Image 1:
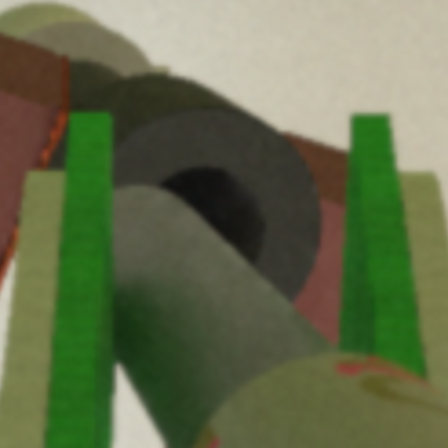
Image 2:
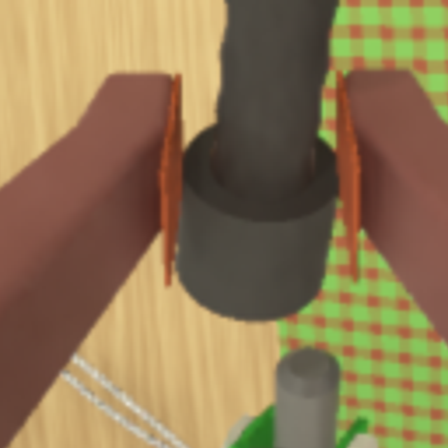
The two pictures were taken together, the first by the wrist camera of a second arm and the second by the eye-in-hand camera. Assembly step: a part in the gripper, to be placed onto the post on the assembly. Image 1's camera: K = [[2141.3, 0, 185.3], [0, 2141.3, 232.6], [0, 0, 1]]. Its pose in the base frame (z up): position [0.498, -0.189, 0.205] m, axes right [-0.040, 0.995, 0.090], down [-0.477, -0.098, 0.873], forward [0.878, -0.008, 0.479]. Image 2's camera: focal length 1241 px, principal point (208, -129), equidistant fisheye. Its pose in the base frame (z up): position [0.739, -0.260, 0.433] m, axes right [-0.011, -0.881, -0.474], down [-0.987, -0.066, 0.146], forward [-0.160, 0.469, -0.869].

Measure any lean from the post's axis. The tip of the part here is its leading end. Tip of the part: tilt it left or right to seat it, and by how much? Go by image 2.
Right by 5°

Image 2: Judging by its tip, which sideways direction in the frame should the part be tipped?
Right

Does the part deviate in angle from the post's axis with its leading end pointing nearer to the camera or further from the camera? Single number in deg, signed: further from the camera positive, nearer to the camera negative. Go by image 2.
-1
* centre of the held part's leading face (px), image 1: (201, 231)
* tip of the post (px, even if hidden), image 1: (133, 250)
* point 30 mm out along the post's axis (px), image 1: (87, 191)
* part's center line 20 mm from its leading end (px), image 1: (150, 185)
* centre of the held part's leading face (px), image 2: (250, 267)
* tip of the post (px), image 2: (309, 363)
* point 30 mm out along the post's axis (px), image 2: (315, 228)
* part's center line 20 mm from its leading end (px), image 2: (262, 162)
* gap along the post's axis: 21 mm
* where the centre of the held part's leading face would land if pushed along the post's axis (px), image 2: (250, 360)
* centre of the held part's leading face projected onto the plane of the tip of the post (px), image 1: (249, 277)

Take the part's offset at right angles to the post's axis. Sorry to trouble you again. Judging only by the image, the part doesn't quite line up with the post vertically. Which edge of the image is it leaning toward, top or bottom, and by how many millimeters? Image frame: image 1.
Bottom, 2 mm

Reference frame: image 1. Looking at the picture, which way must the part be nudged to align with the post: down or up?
Up
